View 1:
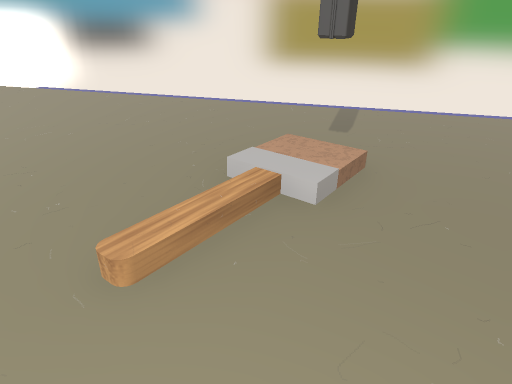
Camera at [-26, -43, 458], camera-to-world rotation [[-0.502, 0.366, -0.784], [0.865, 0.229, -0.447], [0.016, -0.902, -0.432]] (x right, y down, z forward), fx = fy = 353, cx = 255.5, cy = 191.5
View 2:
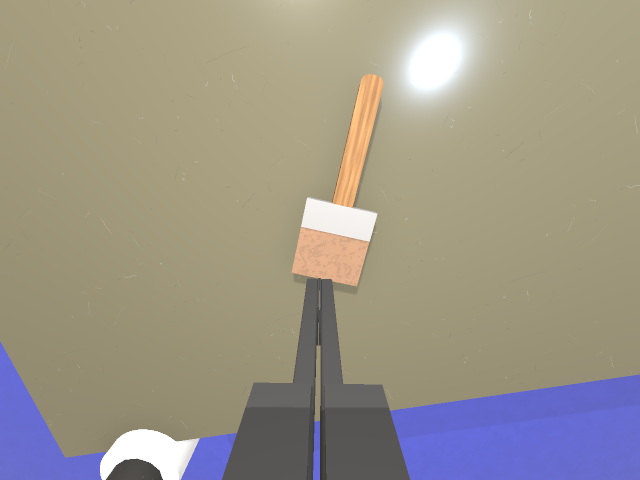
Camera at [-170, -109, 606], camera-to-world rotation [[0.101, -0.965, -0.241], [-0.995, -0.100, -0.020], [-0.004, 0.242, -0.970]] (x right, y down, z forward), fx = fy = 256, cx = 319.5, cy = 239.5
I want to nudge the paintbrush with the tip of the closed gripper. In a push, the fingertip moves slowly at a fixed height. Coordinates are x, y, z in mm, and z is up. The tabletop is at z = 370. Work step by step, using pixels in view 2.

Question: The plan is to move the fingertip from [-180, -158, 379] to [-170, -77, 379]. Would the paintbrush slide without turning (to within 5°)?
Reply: Center of mass: [340, 211]
Path: [375, 193] to [283, 172]
Looking along the push, its line passes 22 mm right of the center of mass.
Pushing on the right turns it counterclockwise.
Answer: No
